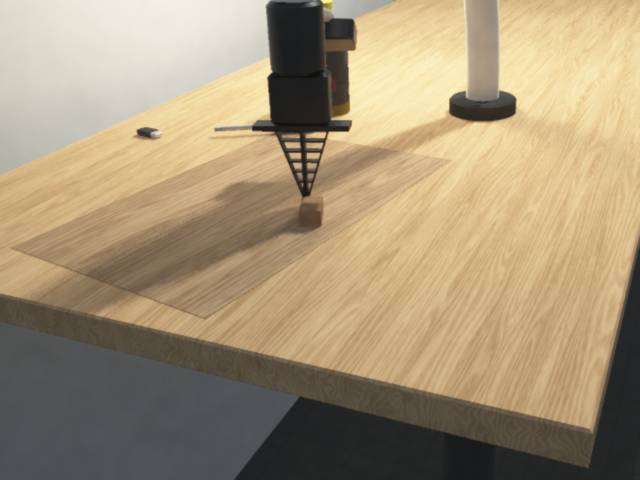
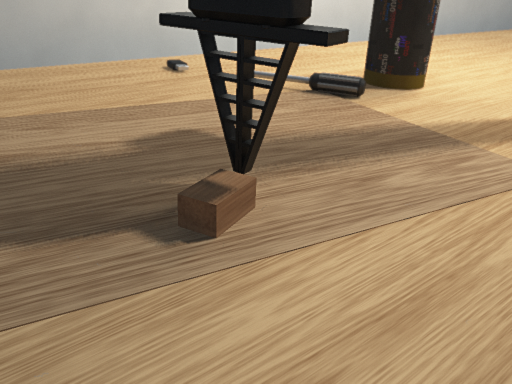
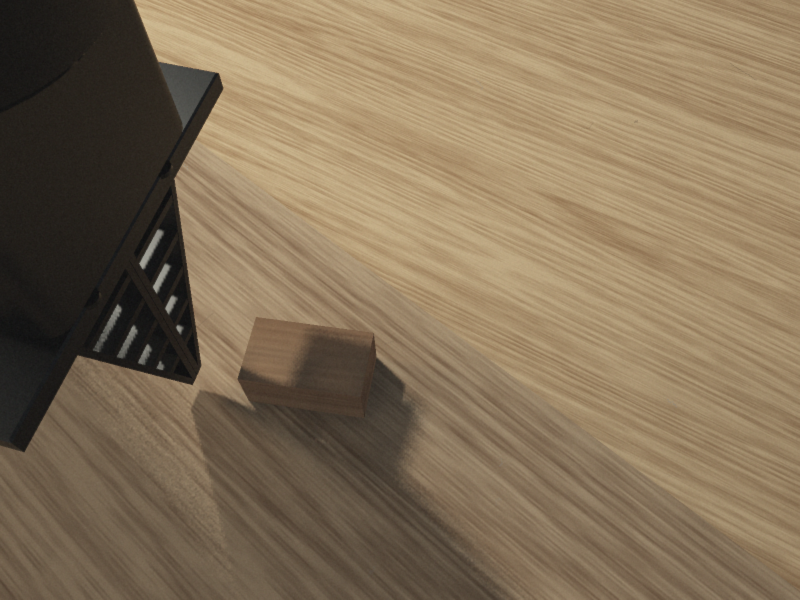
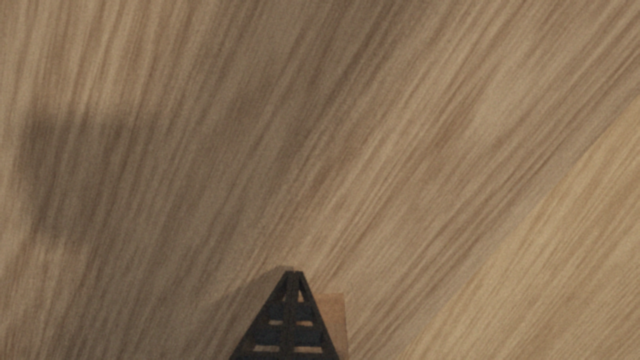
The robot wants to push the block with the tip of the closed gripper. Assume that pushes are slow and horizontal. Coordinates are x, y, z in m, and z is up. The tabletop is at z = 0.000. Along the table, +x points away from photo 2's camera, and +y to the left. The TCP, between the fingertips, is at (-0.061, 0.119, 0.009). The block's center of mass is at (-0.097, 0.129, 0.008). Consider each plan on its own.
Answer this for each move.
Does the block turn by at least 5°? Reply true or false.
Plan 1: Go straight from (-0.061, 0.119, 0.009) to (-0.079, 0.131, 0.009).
true
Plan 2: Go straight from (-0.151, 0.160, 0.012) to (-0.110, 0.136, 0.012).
false
